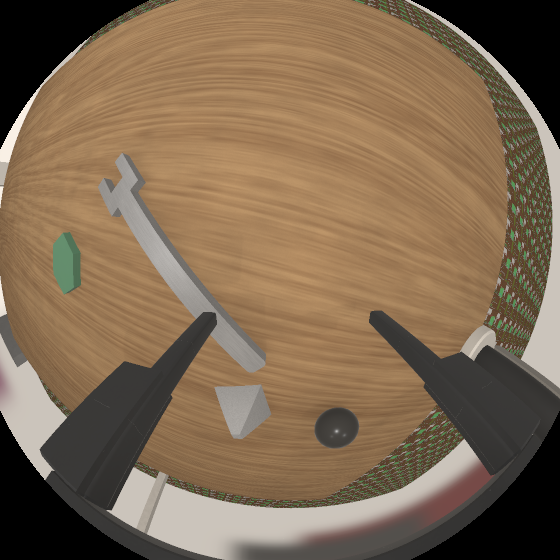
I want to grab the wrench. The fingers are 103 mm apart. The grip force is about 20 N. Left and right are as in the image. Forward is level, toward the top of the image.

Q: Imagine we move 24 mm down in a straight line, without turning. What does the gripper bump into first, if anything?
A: The wrench
